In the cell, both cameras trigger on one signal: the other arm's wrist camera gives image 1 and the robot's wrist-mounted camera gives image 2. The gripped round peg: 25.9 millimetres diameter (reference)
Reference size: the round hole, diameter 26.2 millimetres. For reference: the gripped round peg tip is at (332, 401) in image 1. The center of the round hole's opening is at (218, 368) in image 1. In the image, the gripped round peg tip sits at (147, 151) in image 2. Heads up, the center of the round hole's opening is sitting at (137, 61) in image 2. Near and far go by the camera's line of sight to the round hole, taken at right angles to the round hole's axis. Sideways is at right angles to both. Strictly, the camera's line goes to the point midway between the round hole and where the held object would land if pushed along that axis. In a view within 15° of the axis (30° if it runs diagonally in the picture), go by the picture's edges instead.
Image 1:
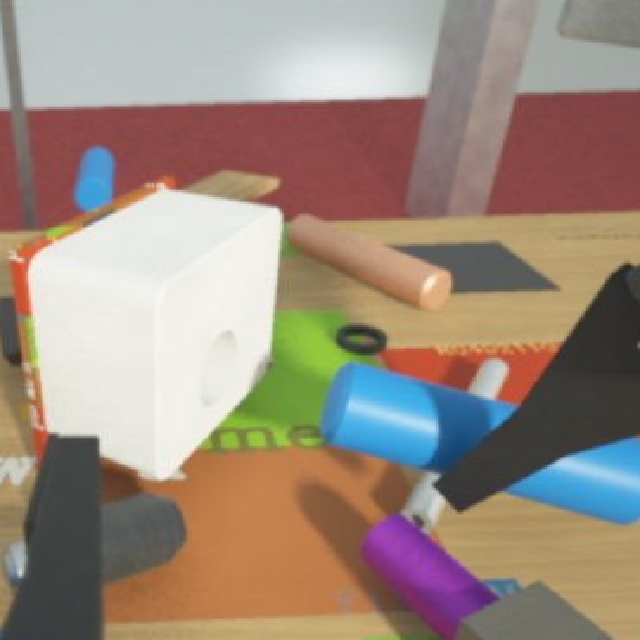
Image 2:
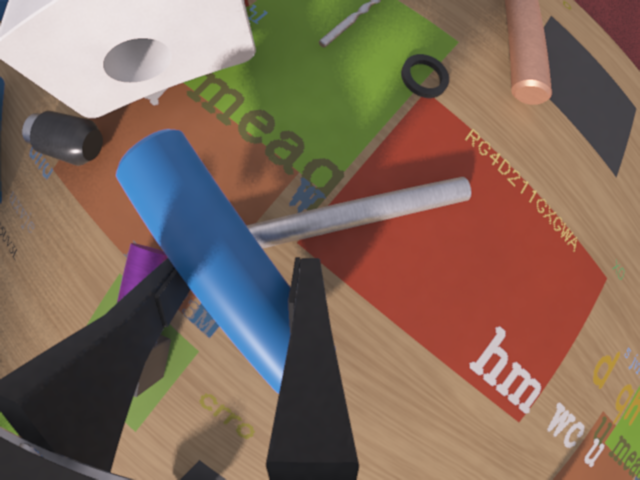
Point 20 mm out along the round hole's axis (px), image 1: (275, 385)
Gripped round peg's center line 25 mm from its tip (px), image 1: (414, 423)
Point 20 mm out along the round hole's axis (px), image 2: (139, 105)
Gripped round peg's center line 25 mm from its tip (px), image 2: (187, 213)
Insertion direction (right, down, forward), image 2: [-0.26, -0.96, 0.06]
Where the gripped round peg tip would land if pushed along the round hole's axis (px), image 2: (140, 60)
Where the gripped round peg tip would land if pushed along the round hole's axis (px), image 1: (220, 367)

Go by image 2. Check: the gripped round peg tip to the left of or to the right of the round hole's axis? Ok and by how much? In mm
1 mm right

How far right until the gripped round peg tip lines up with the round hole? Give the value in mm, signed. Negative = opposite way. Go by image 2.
-1

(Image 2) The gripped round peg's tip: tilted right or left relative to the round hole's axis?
Left

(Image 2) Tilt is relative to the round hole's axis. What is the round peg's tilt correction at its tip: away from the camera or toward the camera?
The tip needs 2° away from the camera.

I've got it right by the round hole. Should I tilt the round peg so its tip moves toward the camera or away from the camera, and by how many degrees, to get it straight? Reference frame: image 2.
Tip away from the camera, 2°

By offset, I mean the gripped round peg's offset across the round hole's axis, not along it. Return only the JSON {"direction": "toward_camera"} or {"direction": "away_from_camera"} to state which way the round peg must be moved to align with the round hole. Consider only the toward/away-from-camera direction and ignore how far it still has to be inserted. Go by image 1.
{"direction": "toward_camera"}

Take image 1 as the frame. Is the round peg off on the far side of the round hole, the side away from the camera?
Yes
